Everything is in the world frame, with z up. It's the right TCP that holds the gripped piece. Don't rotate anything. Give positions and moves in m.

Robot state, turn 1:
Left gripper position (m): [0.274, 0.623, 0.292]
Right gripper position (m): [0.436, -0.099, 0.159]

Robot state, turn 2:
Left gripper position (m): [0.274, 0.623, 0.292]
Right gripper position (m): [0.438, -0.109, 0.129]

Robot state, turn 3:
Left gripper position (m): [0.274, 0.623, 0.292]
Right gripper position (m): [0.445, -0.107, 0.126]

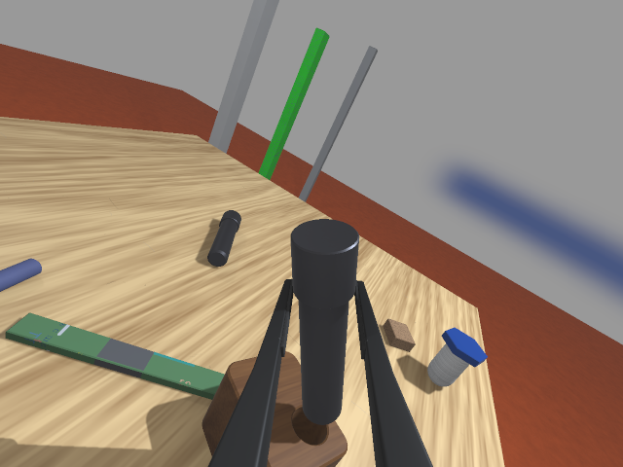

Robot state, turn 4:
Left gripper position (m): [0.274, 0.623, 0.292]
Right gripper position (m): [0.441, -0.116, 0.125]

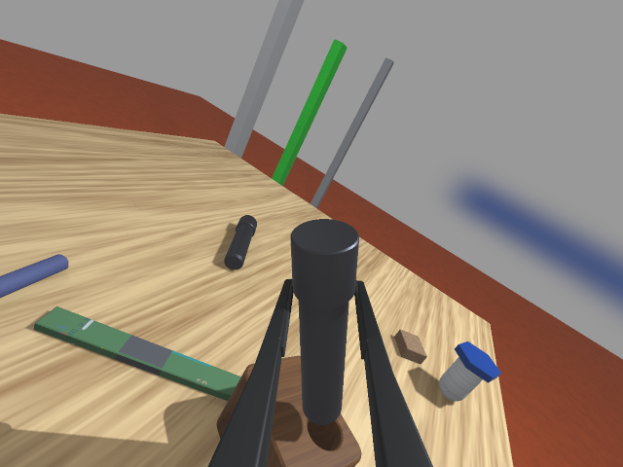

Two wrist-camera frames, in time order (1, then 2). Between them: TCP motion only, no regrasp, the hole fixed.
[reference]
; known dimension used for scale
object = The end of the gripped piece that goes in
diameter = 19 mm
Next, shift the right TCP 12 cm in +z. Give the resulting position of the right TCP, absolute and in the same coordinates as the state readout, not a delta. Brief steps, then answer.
Now at [0.441, -0.116, 0.125]
Move by [0.000, 0.000, 0.120]
x: 0.441 + 0.000 = 0.441
y: -0.116 + 0.000 = -0.116
z: 0.125 + 0.120 = 0.245
Answer: [0.441, -0.116, 0.245]
